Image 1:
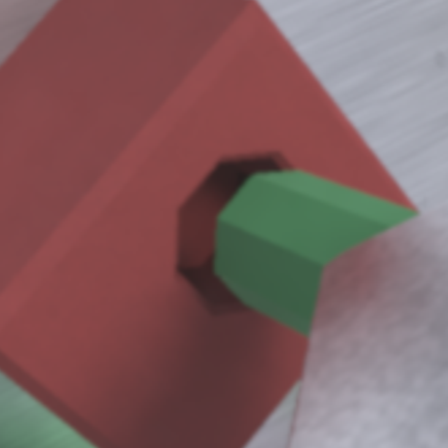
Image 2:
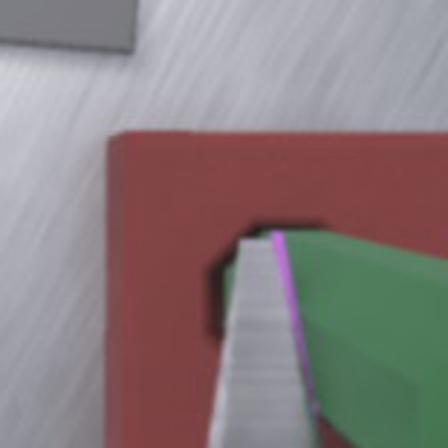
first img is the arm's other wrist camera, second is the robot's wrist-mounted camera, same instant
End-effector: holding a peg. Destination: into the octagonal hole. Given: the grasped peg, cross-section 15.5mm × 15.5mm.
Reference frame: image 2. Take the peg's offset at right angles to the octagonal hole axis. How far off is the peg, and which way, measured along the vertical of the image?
0.9 mm toward the top

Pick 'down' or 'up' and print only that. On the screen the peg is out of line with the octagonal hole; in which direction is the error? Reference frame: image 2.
up
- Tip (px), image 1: [272, 237]
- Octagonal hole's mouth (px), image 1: [246, 234]
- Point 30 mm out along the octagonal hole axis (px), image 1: [416, 310]
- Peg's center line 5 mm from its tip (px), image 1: [297, 248]
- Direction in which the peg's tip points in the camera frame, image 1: [-0.51, -0.29, 0.81]
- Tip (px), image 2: [293, 299]
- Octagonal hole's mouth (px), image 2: [286, 302]
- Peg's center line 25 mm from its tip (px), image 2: [344, 327]
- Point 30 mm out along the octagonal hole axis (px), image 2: [347, 336]
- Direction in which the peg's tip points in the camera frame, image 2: [-0.01, -0.10, 0.99]
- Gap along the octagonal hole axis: 4.5 mm
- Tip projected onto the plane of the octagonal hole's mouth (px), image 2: [285, 295]
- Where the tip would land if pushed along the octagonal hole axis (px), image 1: [250, 228]
